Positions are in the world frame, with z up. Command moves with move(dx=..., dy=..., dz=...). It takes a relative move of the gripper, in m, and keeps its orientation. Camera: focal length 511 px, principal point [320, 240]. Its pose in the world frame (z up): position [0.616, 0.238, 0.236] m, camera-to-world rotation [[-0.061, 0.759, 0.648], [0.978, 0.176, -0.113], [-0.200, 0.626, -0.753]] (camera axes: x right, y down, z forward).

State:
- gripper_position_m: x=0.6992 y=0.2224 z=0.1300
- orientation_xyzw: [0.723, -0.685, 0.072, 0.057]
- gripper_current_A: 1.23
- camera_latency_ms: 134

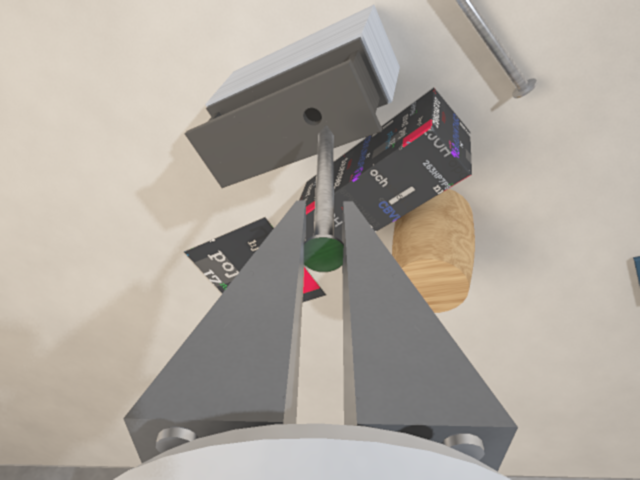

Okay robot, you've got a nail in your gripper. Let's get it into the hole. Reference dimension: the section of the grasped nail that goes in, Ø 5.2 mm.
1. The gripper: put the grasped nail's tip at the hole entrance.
move(dx=0.0026, dy=-0.0069, dz=-0.0104)

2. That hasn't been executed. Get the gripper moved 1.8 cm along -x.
move(dx=-0.0180, dy=0.0000, dz=0.0000)
